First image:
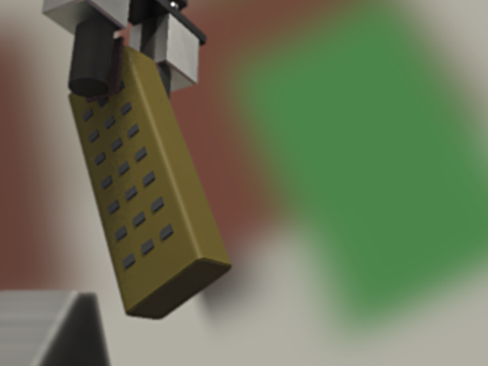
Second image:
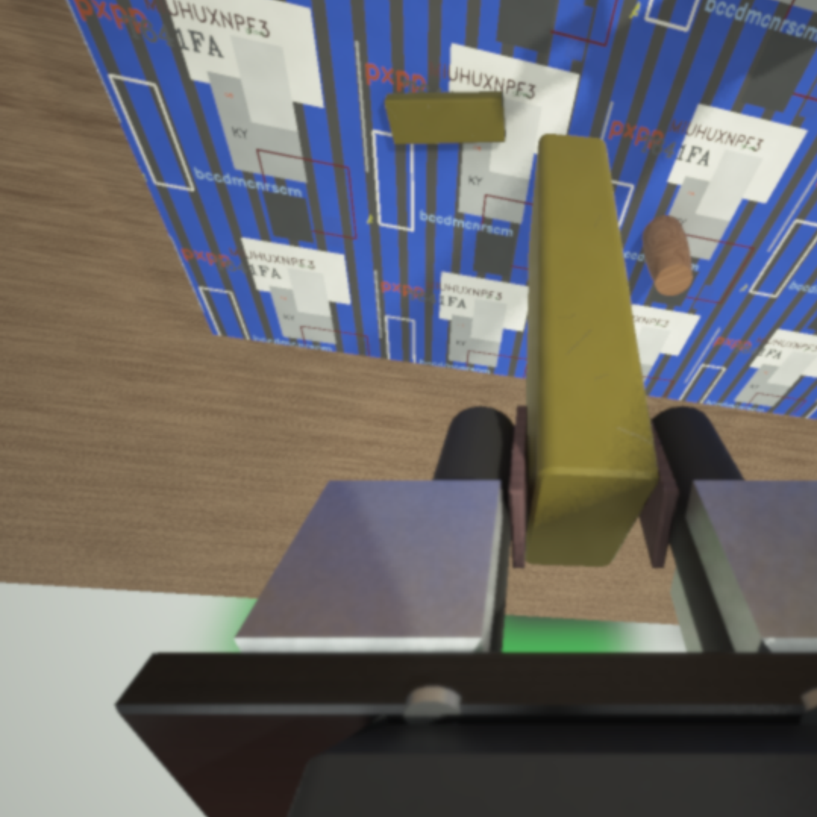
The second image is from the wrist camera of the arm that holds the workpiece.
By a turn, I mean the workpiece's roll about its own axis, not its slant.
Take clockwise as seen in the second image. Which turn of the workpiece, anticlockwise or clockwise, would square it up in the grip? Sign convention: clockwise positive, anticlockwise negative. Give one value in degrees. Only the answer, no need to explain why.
-6
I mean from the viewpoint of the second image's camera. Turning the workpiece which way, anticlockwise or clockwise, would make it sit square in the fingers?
anticlockwise
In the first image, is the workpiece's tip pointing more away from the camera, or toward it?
toward
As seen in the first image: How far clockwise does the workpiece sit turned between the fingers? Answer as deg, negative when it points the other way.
-6
